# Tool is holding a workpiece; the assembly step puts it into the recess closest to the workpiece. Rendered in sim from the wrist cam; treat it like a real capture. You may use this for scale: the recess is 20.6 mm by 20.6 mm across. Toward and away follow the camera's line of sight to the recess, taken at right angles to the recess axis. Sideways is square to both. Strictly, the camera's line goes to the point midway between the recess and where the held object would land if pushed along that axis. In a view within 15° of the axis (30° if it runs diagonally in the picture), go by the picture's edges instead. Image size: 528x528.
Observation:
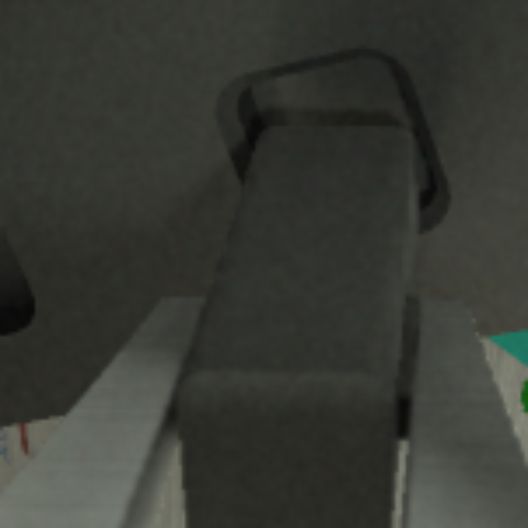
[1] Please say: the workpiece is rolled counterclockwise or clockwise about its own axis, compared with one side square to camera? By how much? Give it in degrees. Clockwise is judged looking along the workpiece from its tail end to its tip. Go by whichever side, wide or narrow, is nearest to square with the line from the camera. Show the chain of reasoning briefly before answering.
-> Across its tip, its midline runs from (259, 197) to (417, 198)
Square to the camera, that would run from (260, 183) to (415, 213)
So it's rolled about 12° counterclockwise
Answer: counterclockwise, 12°
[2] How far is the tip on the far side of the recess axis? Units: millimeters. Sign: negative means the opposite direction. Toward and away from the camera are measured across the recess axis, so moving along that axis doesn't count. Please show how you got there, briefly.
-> Tip at (338, 198), recess at (332, 155)
Gap along the axis ≈ 3.0 mm
Pushed straight in, it lands at (344, 186)
Its miss has a component of 21.9 px away from the camera
Scale that way ≈ 7.38 px/mm
Offset = 21.9 / 7.38 = 3.0 mm
Answer: 3.0
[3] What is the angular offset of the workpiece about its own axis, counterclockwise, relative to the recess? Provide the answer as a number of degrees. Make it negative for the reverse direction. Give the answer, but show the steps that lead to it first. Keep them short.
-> Across its tip, its midline runs from (259, 197) to (417, 198)
Matched to the recess, that would run from (264, 219) to (413, 176)
So it's rolled about 18° clockwise
Answer: -18
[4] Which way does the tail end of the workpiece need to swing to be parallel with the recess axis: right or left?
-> left
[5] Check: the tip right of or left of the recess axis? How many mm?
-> right, 2.9 mm
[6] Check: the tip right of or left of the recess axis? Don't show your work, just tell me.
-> right
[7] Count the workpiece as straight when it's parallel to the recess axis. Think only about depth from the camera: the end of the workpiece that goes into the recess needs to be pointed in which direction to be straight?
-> Toward the camera
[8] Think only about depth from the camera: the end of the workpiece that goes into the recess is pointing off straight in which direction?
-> Away from the camera
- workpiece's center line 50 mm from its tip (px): (290, 442)
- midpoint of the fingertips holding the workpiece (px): (315, 315)
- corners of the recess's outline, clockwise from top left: (222, 96), (386, 57), (442, 214), (282, 247)
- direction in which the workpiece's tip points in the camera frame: [0.01, -0.38, 0.93]
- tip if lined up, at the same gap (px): (326, 167)
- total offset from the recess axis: 4.1 mm
